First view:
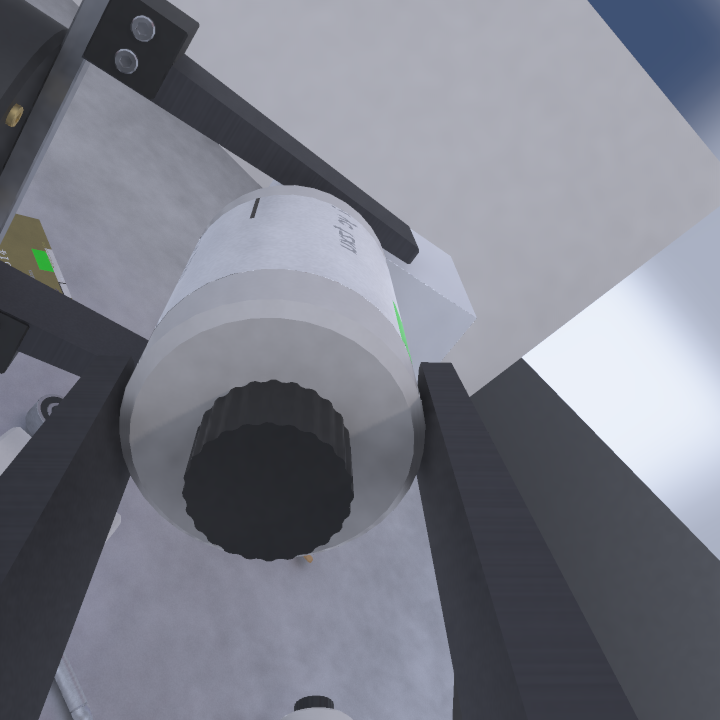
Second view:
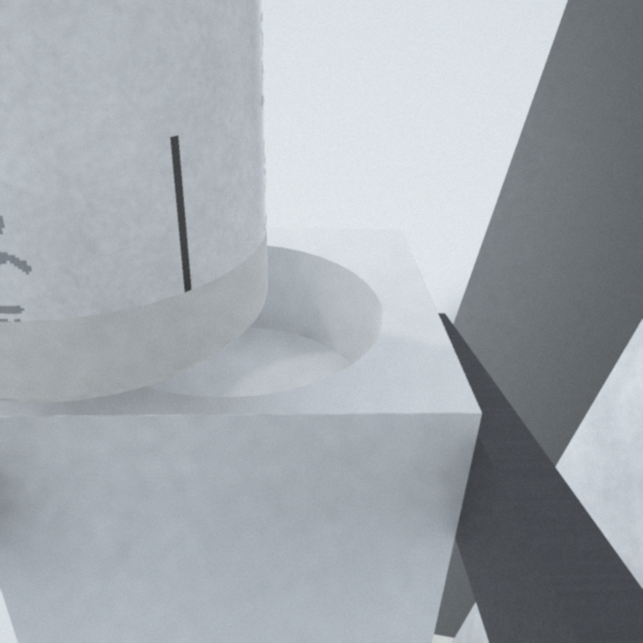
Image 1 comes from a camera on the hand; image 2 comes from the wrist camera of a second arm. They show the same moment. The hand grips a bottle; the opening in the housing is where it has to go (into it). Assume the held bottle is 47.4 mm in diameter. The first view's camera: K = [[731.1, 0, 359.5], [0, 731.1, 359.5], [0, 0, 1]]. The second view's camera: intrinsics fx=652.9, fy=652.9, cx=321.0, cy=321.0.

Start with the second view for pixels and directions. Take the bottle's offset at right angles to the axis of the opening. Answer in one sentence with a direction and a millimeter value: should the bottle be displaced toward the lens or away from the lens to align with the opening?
It should be displaced 12 mm away from the lens.
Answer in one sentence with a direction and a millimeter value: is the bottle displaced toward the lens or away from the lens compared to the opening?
It is displaced 12 mm toward the lens.
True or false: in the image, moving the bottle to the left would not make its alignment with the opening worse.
False
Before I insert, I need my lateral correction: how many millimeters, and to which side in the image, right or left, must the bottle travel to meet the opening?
20 mm, right
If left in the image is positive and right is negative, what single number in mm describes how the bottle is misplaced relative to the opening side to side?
+20 mm
